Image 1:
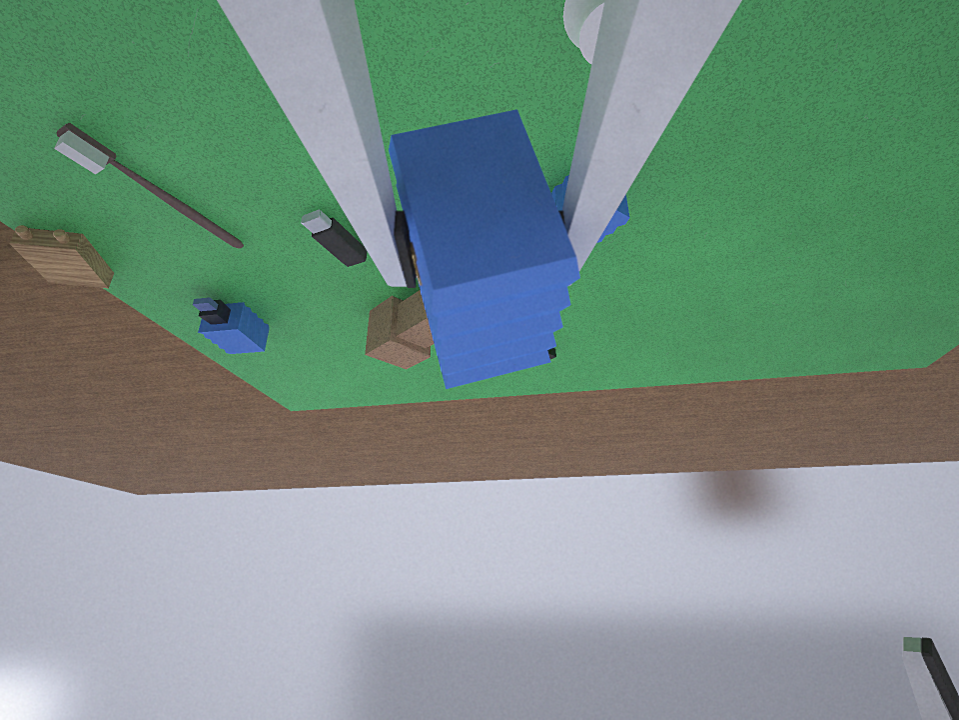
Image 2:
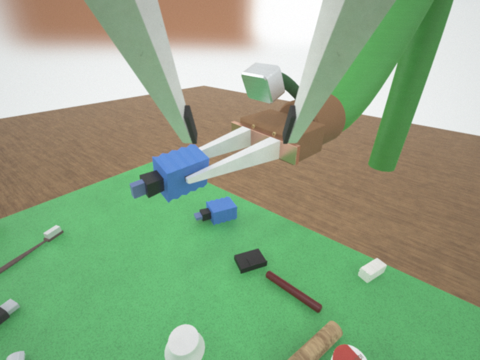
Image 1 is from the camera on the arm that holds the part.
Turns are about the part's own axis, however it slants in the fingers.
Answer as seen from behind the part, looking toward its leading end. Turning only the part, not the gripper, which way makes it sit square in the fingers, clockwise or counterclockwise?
Clockwise
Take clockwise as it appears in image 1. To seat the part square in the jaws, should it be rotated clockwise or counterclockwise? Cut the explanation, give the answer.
Clockwise
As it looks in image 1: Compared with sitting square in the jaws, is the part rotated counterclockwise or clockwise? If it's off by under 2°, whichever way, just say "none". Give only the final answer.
Counterclockwise
